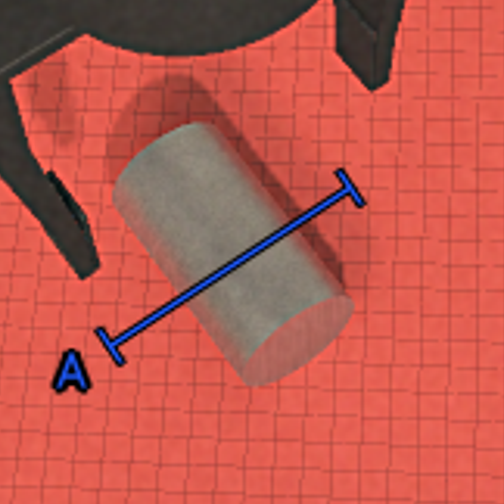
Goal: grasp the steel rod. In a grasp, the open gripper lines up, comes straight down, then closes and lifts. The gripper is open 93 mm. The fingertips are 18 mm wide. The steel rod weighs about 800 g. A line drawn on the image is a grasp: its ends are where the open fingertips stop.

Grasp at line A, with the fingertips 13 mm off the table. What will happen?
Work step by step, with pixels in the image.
Open fingertips: (110, 346) and (350, 187)
Way in: clear.
The fingers overlap it by 29 mm from their tips.
Width at the pads: 41 mm
Once gripped, the pads press on it head-on.
Weight: about 800 g
Center of mass: (231, 253), 1 mm horizontally from the middle of where it's gripped
The pads can hold that.
Answer: It's held firmly, and lifts cleanly.
